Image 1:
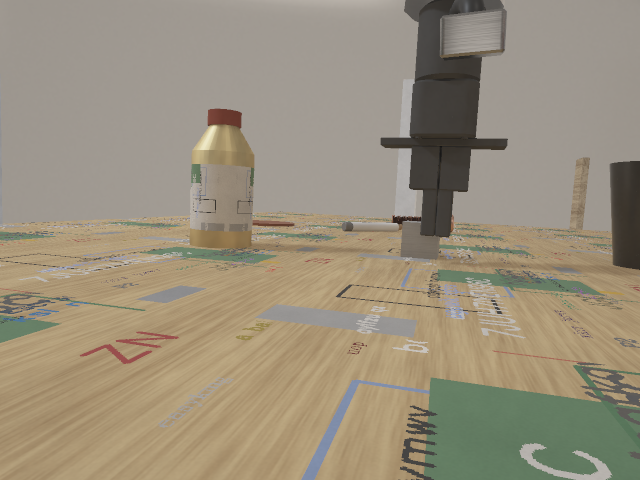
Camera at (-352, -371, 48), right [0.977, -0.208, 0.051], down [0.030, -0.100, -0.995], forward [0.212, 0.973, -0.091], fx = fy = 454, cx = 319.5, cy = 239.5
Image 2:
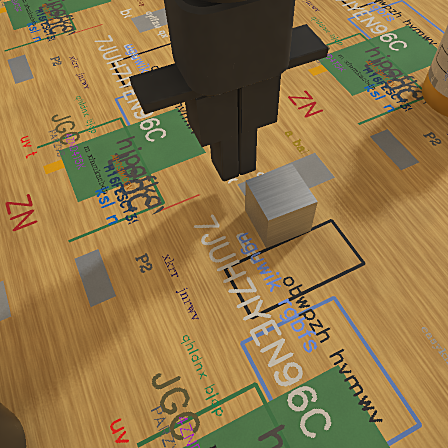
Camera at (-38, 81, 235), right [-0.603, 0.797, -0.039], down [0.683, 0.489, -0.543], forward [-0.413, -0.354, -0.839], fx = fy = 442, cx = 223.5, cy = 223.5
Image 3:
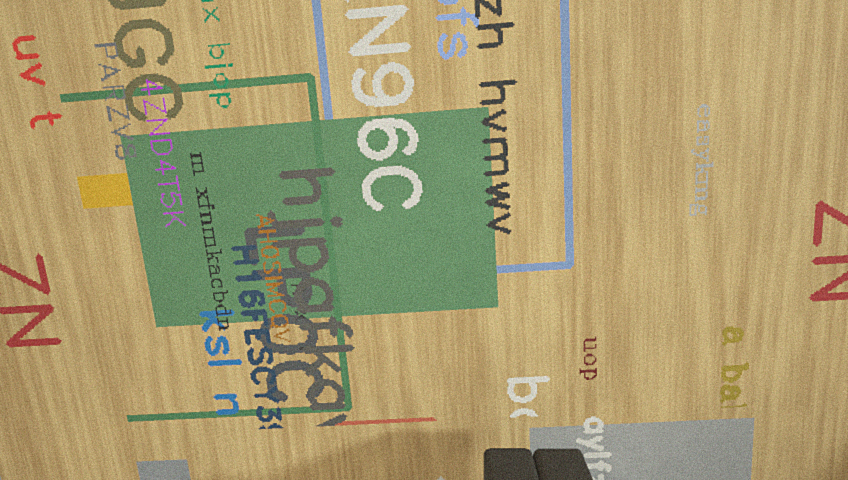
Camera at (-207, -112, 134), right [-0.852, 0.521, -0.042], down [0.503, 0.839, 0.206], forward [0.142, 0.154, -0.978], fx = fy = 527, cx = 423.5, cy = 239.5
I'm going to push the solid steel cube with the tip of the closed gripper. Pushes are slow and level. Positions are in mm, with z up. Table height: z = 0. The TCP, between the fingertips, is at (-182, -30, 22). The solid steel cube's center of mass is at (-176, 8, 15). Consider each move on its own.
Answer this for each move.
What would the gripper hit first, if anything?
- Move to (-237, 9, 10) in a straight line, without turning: Nothing
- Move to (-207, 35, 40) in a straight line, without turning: The solid steel cube
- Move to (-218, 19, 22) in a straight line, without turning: The solid steel cube
